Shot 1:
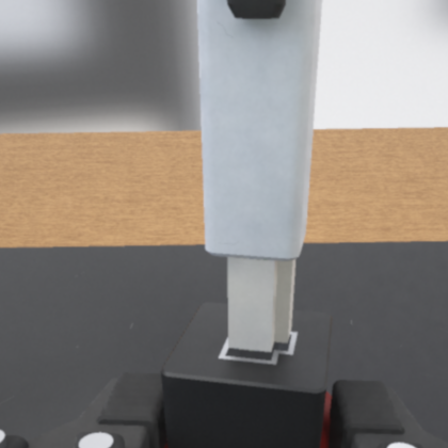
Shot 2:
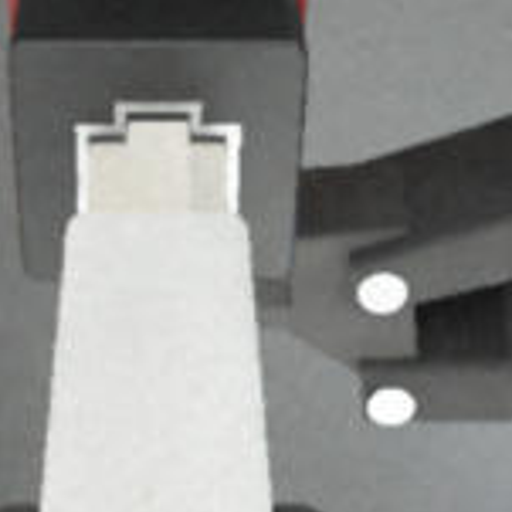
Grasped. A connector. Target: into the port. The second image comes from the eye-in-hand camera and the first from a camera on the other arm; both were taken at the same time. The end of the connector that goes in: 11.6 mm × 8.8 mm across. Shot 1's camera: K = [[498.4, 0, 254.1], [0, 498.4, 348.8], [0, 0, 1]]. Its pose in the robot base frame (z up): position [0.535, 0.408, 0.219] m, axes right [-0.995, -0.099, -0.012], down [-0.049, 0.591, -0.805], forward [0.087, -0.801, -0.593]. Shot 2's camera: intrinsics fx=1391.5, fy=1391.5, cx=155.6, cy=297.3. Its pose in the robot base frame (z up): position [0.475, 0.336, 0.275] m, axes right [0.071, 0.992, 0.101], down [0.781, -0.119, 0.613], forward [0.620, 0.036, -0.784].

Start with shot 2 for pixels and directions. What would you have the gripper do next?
It's lined up and straight, so push it straight in.
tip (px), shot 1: [256, 333]
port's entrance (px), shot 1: [254, 339]
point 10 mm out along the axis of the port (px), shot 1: [255, 282]
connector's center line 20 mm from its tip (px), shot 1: [258, 209]
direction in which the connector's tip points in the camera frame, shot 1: [-0.02, 0.86, 0.51]
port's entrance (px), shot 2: [157, 169]
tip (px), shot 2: [157, 175]
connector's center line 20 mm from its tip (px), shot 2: [157, 316]
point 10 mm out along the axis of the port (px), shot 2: [158, 234]
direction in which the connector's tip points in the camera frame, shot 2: [0.00, -0.61, 0.80]
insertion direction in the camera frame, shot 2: [0.00, -0.61, 0.80]
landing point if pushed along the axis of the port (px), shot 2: [157, 167]
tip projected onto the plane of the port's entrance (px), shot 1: [255, 339]
